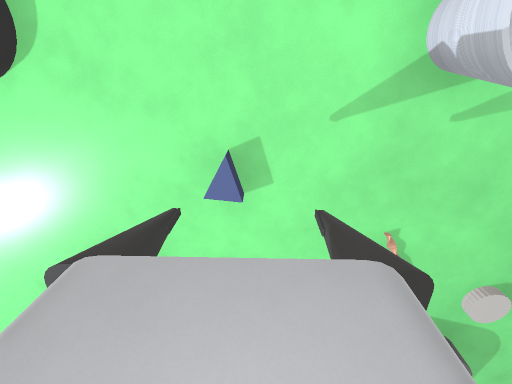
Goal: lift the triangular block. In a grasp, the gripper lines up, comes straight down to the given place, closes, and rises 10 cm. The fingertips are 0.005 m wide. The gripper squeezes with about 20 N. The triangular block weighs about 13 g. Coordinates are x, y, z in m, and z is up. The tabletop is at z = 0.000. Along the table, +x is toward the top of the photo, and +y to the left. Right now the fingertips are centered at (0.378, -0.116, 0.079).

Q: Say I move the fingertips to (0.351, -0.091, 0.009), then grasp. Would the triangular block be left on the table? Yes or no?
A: Yes

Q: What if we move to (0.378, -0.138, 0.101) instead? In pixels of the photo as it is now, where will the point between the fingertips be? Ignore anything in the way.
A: (284, 230)

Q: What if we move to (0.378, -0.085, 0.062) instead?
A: (205, 199)

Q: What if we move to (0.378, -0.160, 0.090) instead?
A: (319, 221)

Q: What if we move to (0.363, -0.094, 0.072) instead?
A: (216, 225)

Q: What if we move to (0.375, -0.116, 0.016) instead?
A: (251, 179)

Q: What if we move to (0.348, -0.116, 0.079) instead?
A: (247, 250)

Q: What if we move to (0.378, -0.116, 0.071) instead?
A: (248, 206)
